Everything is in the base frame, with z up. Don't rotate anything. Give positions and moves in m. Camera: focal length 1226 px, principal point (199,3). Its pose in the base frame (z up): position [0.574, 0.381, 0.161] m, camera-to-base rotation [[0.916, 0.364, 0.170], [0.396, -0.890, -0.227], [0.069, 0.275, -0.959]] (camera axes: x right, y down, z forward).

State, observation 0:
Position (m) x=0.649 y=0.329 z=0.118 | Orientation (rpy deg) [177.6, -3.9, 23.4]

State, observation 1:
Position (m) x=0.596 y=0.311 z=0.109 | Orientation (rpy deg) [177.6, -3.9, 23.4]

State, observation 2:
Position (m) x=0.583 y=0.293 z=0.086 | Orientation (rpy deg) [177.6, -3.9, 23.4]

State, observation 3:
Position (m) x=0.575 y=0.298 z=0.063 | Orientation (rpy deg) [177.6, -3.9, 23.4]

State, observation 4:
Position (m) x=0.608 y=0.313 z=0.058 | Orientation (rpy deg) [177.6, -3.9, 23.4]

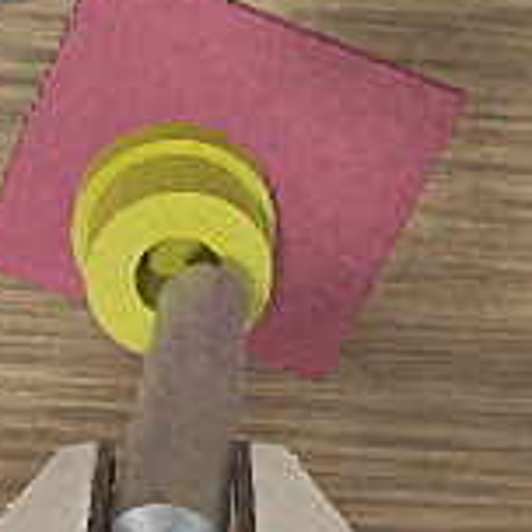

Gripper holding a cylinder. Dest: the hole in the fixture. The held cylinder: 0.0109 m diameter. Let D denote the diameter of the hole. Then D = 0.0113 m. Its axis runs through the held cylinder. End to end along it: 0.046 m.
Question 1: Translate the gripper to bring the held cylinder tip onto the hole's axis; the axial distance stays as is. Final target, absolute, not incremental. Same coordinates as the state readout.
x=0.605 y=0.312 z=0.058
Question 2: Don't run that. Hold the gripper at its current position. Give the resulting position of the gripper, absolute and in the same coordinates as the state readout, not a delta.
x=0.608 y=0.313 z=0.058
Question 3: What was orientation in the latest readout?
[177.6, -3.9, 23.4]
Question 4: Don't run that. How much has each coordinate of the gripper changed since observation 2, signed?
x=0.025 y=0.020 z=-0.028
